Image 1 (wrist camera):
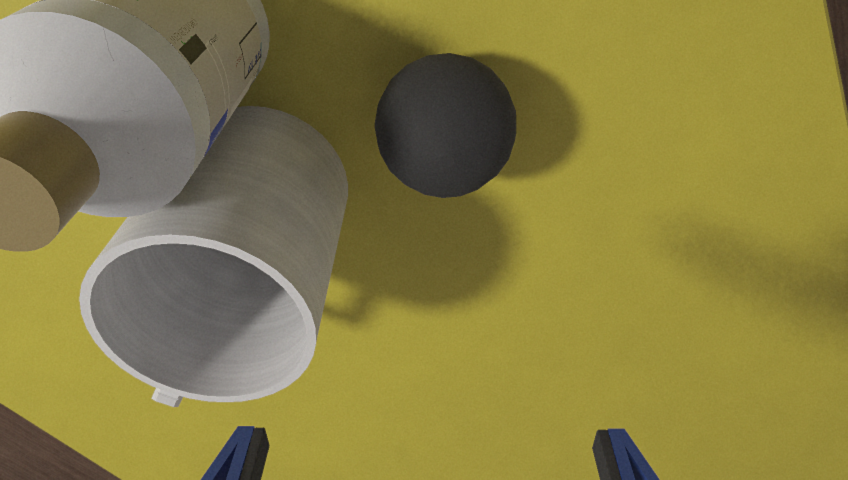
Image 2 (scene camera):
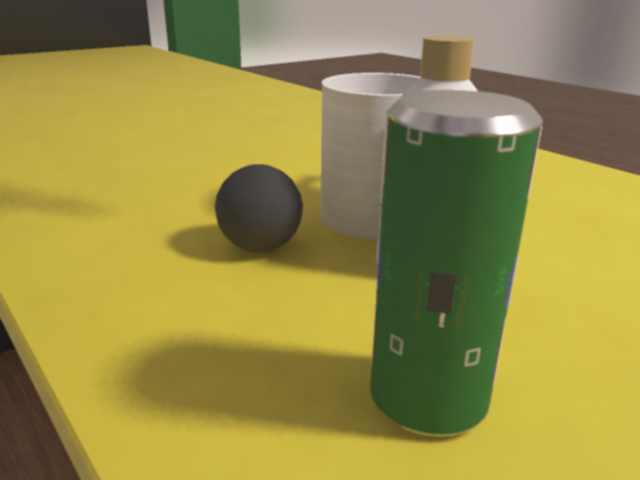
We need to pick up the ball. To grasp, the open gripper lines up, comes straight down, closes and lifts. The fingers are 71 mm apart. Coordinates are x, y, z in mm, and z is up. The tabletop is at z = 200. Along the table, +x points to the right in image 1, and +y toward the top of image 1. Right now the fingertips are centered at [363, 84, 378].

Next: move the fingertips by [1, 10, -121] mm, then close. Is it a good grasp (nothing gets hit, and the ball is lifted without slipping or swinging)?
No

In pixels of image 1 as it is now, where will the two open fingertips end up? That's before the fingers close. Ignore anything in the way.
[339, 142] and [529, 142]

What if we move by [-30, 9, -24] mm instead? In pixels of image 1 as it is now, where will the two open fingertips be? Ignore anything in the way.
[161, 329] and [454, 330]

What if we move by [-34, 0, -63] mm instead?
[202, 257] and [435, 257]
